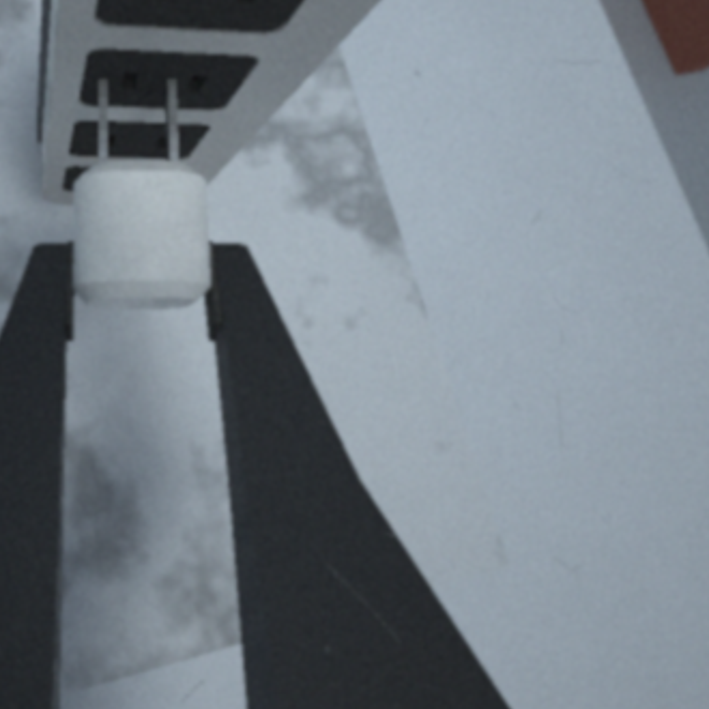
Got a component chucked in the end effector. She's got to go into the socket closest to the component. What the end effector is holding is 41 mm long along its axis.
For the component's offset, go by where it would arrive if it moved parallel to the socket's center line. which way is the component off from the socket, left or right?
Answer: left

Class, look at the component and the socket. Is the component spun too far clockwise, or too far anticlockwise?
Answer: anticlockwise
